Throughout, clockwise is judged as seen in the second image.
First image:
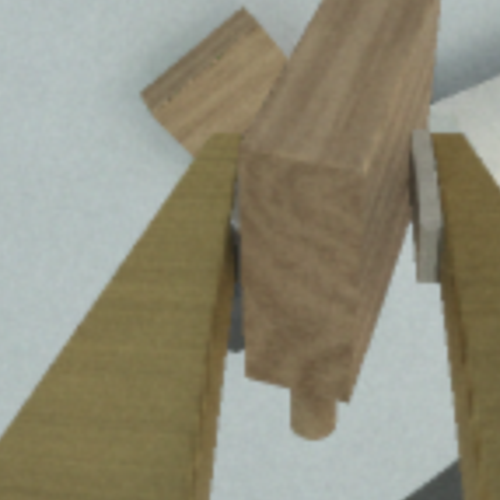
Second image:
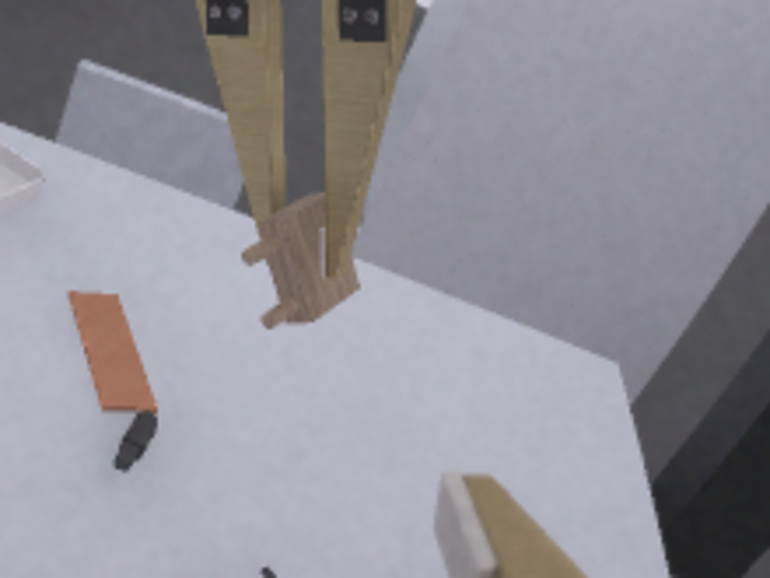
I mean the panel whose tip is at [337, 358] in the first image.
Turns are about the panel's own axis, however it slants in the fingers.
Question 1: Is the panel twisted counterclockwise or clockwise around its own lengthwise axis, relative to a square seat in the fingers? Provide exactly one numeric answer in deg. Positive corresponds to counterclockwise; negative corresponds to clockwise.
15

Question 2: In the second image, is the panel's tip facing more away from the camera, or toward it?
toward

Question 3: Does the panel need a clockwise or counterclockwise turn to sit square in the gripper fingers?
clockwise
